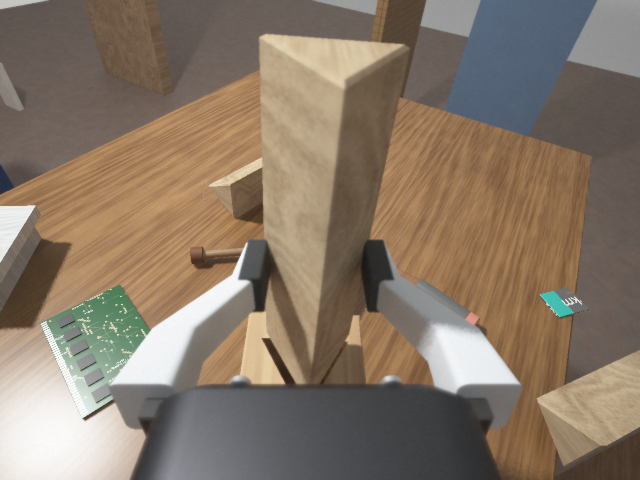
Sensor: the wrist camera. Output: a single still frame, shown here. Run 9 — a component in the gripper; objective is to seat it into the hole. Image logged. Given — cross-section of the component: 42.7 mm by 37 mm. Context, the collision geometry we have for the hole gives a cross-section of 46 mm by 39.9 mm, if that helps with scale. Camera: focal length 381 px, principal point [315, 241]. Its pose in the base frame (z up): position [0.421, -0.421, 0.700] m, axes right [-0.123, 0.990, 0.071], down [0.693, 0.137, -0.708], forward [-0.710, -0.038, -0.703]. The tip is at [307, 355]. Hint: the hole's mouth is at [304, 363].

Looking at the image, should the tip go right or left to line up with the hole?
left
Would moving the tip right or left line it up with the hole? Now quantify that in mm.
left, 1 mm
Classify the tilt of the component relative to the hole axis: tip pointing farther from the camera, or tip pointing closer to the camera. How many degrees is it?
closer, 4°
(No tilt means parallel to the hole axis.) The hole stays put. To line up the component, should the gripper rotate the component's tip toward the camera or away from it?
Rotate the tip 4° away from the camera.
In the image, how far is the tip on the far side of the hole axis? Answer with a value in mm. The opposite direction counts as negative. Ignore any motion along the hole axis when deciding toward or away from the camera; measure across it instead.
1
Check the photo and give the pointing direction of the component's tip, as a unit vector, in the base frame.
[0.07, 0.01, -1.00]
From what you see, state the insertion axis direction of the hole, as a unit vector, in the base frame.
[0.00, 0.00, -1.00]
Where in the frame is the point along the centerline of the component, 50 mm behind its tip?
[314, 286]
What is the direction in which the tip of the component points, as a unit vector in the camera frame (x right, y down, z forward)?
[-0.07, 0.75, 0.65]
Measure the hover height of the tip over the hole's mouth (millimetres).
6 mm
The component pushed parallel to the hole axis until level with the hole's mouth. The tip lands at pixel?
[307, 361]
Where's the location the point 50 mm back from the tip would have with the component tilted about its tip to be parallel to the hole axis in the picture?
[314, 293]
